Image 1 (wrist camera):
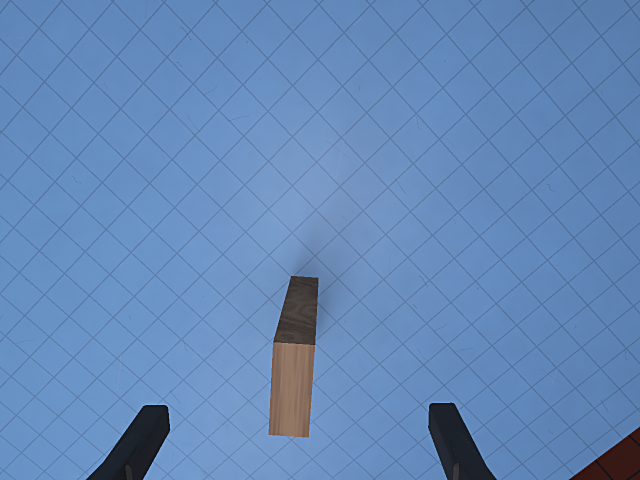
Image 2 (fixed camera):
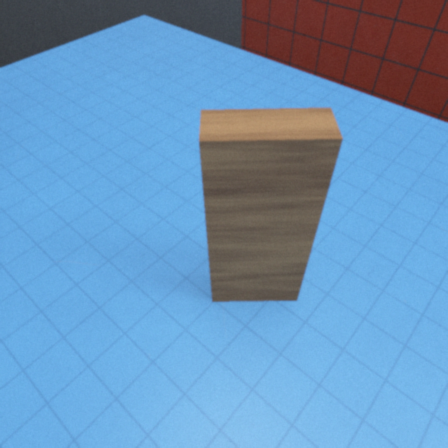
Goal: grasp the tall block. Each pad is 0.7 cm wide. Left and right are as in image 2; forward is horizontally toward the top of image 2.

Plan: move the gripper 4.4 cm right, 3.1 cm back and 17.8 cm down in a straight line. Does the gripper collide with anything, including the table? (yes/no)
yes
